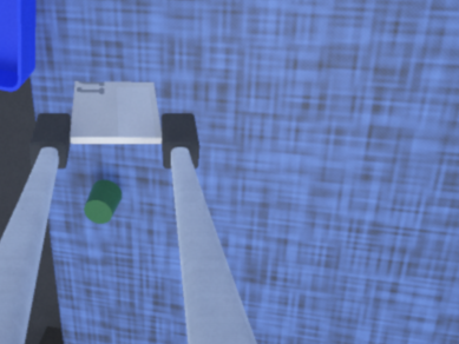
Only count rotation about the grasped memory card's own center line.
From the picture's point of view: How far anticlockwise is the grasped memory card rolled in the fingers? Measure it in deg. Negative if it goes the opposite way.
-2
